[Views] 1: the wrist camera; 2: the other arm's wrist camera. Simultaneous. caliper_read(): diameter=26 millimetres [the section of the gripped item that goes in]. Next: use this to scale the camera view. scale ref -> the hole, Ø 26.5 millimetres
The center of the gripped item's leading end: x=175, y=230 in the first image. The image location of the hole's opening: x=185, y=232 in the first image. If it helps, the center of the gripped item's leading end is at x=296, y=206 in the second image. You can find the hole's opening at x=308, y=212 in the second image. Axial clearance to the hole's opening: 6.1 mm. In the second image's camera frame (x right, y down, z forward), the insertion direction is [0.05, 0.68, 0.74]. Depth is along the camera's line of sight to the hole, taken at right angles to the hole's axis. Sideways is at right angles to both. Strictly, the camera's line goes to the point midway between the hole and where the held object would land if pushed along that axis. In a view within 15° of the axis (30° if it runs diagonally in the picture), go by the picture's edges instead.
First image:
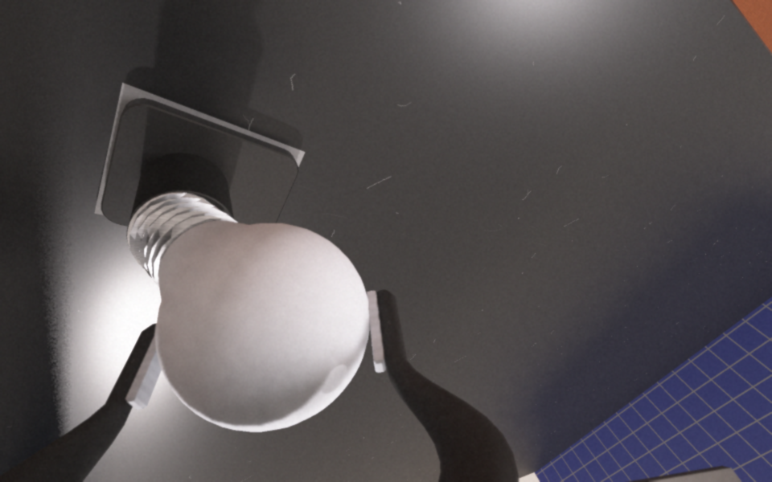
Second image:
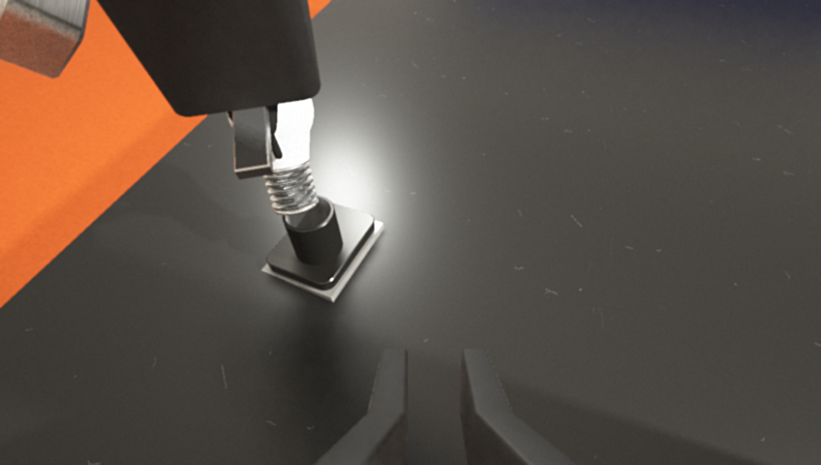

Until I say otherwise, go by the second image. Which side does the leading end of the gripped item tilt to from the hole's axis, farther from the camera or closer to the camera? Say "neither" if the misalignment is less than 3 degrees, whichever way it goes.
closer
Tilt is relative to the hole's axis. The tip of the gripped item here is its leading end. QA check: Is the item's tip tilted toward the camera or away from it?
The tip is tilted 23° toward the camera.
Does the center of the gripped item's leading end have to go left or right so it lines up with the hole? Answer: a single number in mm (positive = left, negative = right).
-5.3
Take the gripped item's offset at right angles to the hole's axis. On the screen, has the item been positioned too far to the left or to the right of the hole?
It has been positioned too far to the left.
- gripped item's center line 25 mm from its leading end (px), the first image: x=212, y=265
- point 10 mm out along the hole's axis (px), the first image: x=185, y=250
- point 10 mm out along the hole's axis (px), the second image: x=304, y=199
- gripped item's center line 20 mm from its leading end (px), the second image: x=287, y=172
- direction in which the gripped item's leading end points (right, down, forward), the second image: [0.13, 0.90, 0.41]
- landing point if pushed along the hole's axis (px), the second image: x=299, y=214
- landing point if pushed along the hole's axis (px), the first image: x=175, y=220
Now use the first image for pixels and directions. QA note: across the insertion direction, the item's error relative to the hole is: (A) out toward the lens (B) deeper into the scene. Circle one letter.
A
